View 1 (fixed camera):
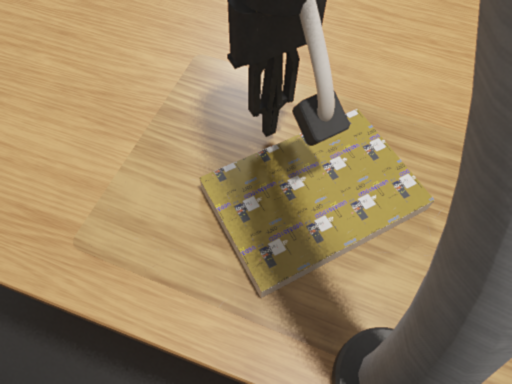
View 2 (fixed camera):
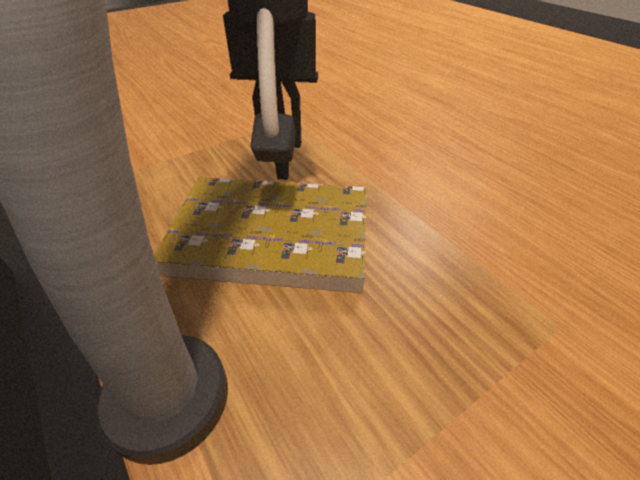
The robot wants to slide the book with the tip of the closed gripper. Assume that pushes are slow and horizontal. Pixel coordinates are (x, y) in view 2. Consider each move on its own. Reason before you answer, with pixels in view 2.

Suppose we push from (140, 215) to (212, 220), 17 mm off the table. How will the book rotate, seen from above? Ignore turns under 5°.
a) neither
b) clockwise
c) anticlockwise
Center of mass: (270, 228)
The line of the push goes through the center of mass.
That leaves almost no lever to turn it.
Answer: a

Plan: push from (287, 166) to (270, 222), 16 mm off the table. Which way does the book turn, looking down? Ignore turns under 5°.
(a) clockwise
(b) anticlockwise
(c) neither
Center of mass: (270, 228)
The line of the push goes through the center of mass.
That leaves almost no lever to turn it.
Answer: c
